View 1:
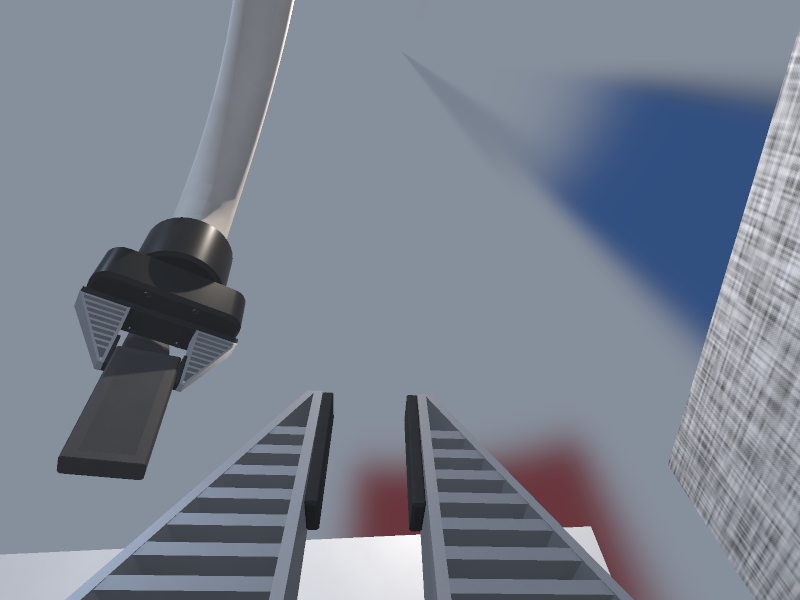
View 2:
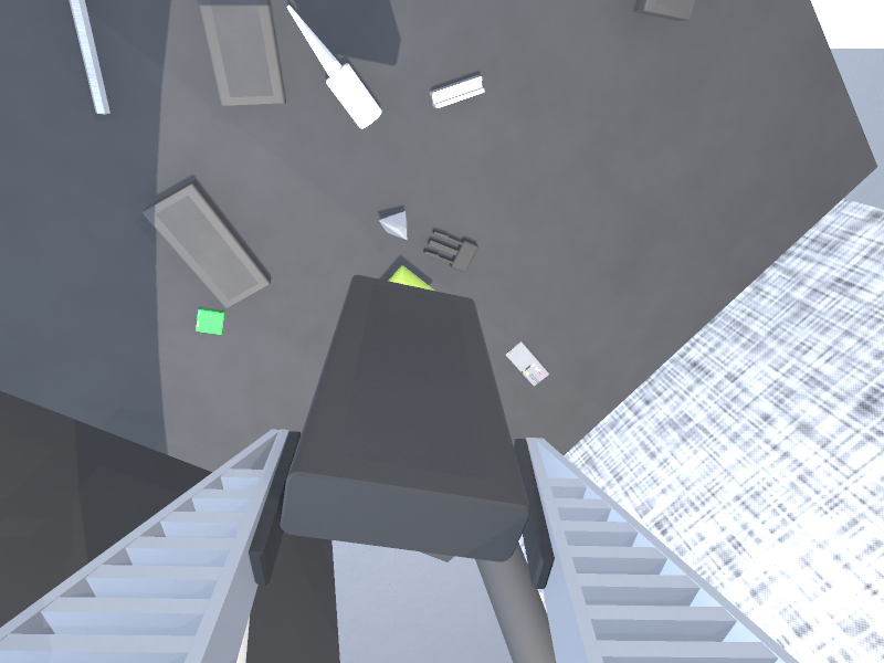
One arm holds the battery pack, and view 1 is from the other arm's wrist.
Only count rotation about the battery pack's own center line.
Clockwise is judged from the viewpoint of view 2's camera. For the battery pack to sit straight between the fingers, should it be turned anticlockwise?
yes
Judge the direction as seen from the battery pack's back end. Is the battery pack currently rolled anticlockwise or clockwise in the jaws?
clockwise
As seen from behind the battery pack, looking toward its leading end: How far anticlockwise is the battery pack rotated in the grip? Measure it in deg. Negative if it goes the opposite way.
-10
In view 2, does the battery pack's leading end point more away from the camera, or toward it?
away
